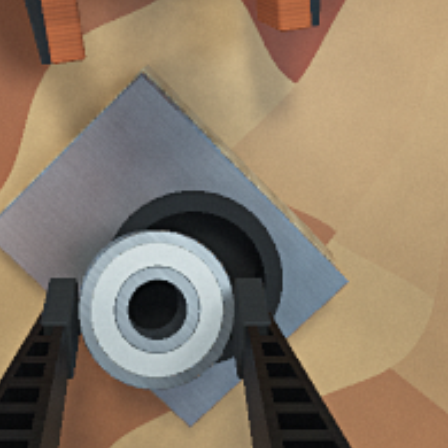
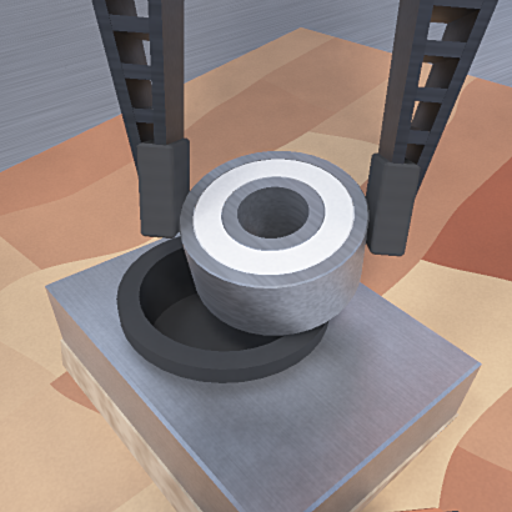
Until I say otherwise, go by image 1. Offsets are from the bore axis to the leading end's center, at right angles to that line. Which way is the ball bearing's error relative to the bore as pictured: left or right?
Left
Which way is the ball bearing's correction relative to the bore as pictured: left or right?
Right
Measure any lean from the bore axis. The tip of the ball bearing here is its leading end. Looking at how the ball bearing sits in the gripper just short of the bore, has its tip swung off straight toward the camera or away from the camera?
Its tip has swung 13° away from the camera.
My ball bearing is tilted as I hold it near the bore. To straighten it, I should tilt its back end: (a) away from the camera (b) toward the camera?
a
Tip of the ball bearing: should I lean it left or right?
Right.
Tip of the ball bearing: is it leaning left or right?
Left.
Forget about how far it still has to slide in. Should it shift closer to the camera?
Yes
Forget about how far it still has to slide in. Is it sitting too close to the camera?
No
